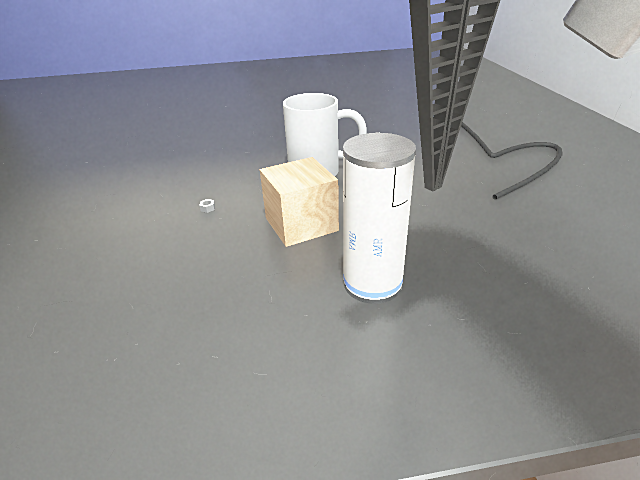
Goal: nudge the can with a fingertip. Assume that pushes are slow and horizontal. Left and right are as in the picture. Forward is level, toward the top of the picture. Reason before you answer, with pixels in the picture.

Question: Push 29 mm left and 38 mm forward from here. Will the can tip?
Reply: Center of mass: (375, 222)
Path: (433, 187) to (383, 164)
The push is 121 mm up, and the edge of the base is 26 mm past the center of mass.
Tipping takes table friction over about 0.2, and most tables have more.
Answer: Yes
